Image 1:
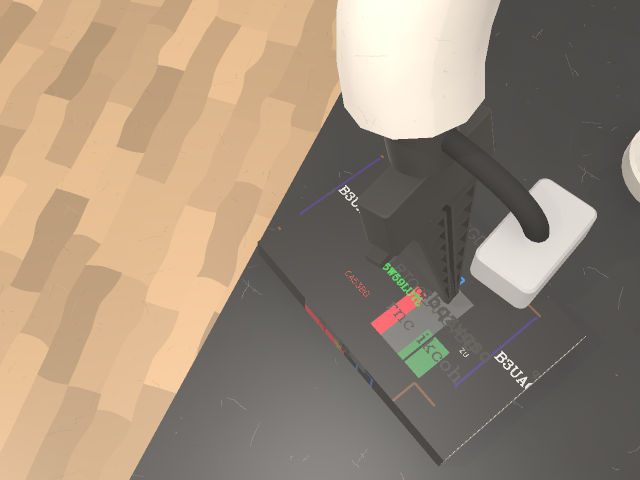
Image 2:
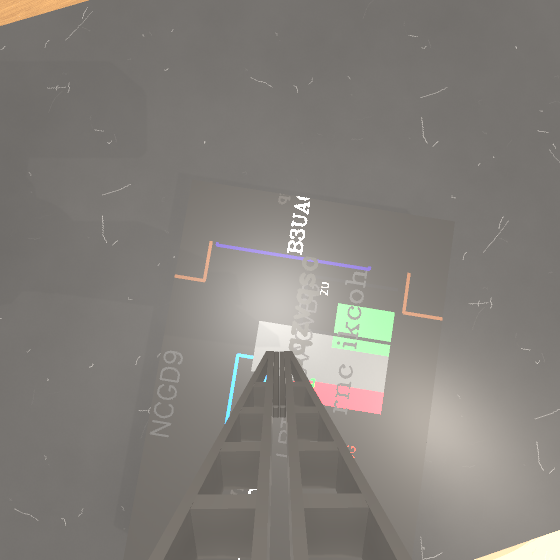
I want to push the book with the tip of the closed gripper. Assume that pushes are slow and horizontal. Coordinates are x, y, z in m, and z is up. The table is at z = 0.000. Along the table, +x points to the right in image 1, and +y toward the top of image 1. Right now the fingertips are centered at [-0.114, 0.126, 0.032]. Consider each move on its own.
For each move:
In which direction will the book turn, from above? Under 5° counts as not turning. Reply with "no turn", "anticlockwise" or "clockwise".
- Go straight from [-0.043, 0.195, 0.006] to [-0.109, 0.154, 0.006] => no turn
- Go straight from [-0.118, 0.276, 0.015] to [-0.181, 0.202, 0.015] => anticlockwise
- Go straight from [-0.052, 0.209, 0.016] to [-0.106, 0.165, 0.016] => no turn
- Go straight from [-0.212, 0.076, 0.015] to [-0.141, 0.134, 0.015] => no turn
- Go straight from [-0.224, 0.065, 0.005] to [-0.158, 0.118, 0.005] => no turn
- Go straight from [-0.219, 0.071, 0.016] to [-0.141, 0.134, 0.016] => no turn
